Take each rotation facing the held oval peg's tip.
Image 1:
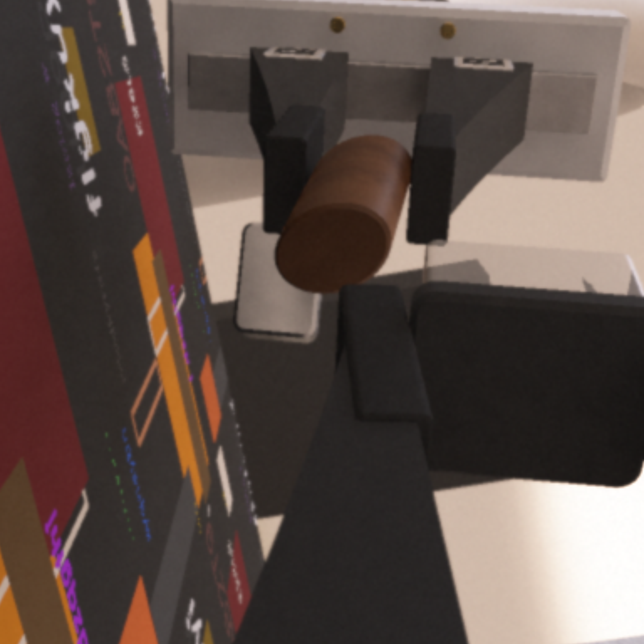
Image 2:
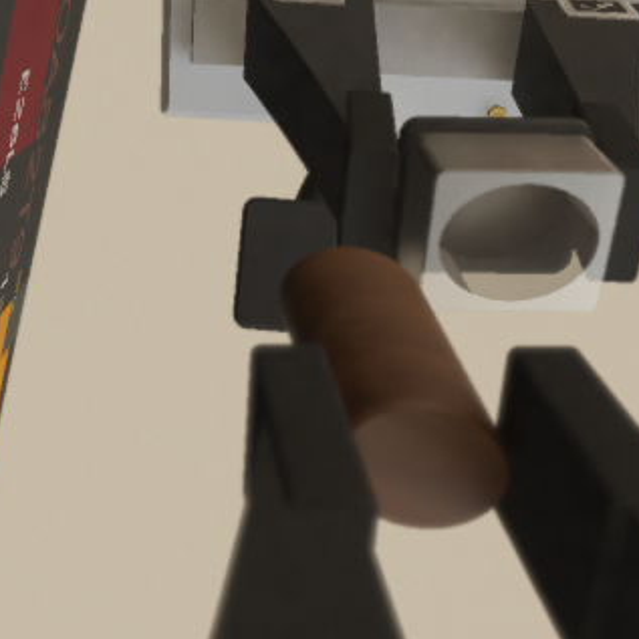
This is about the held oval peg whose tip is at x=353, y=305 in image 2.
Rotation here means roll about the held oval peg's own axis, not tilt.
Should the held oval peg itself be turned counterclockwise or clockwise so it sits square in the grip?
Clockwise
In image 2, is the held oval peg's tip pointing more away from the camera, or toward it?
Away
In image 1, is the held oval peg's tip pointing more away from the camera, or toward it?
Toward
